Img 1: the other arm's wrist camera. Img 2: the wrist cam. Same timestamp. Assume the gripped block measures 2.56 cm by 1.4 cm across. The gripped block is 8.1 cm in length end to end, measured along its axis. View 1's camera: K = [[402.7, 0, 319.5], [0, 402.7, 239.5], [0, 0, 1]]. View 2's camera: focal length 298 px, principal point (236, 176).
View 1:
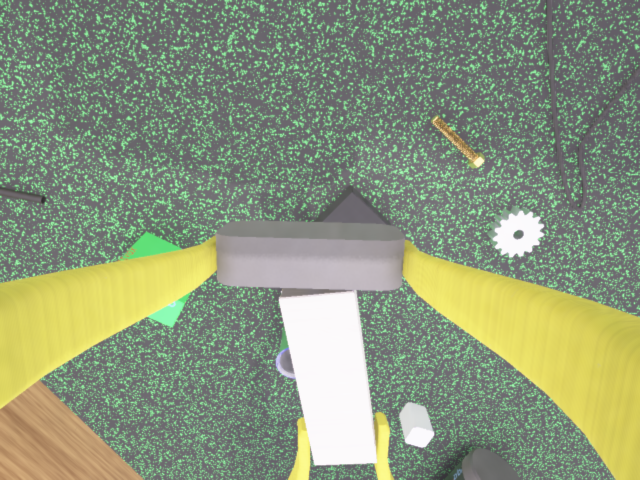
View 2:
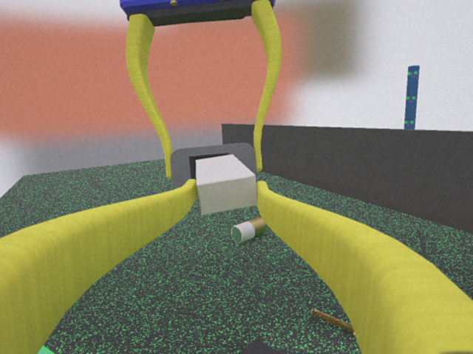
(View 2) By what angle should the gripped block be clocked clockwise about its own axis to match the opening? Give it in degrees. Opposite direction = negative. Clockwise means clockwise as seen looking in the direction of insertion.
+3.4
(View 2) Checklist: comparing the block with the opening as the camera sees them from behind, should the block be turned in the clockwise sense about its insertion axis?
Yes
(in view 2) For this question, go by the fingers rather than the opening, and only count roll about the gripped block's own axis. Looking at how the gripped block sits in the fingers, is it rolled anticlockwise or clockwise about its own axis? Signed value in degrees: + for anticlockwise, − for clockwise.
+9.4
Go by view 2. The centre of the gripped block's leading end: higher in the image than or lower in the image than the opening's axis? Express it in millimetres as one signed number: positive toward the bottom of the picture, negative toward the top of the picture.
+0.4
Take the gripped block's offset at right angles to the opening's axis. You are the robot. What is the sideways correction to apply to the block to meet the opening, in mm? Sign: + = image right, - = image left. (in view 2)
-4.8 mm
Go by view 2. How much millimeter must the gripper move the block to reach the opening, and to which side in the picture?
4.8 mm to the left
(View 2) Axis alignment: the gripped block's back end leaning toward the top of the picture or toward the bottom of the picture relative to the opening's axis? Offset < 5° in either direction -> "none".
Down
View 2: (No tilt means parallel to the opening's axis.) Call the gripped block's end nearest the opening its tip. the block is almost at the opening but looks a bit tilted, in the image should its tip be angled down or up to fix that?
its tip should be angled down.
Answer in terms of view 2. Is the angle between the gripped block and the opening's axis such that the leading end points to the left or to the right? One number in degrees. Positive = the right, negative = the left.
-10.3
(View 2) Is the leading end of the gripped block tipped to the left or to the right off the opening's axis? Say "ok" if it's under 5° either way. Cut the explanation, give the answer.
Left
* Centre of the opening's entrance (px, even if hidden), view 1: (304, 274)
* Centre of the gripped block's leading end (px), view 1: (317, 284)
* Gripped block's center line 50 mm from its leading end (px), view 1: (336, 394)
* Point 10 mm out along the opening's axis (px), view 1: (303, 301)
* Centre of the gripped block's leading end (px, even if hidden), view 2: (215, 167)
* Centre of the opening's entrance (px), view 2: (209, 166)
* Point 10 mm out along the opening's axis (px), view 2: (207, 166)
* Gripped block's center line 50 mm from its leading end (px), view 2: (222, 181)
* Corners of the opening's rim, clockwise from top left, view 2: (188, 156), (228, 152), (230, 176), (191, 180)
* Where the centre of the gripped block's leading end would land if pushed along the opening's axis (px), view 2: (216, 167)
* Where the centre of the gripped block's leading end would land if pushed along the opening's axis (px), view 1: (317, 274)
